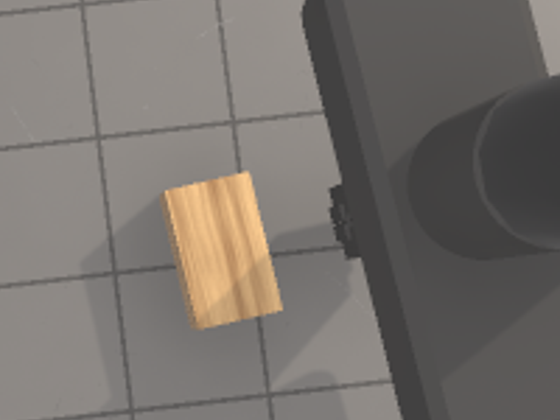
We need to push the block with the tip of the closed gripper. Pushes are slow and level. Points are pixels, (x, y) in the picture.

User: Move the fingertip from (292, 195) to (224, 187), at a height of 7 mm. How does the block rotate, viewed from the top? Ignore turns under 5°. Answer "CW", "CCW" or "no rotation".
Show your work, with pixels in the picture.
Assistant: In the picture, it goes mostly left.
The center of mass is at (219, 251).
The push's line passes above the center of mass.
Pushing left, above the center of mass, turns it counterclockwise.
Answer: CCW
